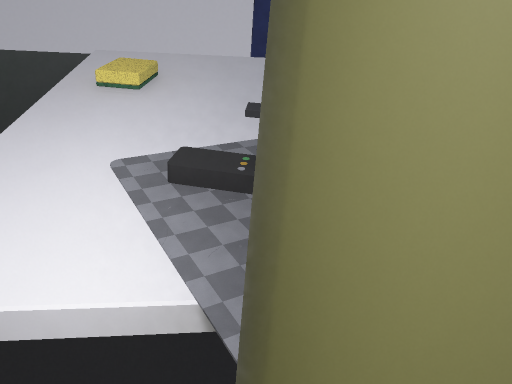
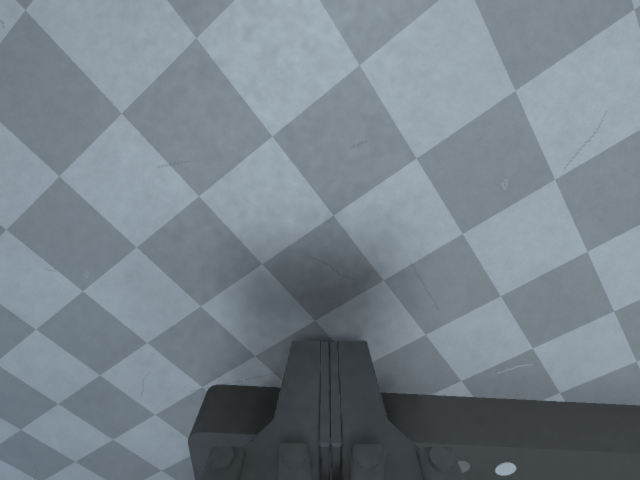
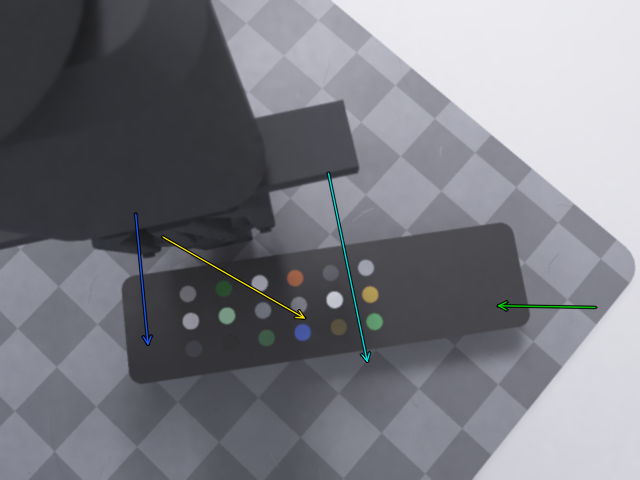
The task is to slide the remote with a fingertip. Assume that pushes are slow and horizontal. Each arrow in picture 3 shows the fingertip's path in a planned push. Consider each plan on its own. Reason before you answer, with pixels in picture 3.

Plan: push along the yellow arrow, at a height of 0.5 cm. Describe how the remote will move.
Center of mass: (325, 300)
Path: (162, 236) to (304, 317)
Looking along the push, its line passes 1.2 cm right of the center of mass.
Pushing on the right turns it counterclockwise.
Answer: It slides, and turns counterclockwise by about 20° (seen from above).

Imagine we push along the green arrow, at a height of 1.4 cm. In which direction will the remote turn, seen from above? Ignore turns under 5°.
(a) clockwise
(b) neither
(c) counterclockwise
Center of mass: (325, 300)
Path: (595, 307) to (498, 305)
Looking along the push, its line passes 0.1 cm left of the center of mass.
That leaves almost no lever to turn it.
Answer: b
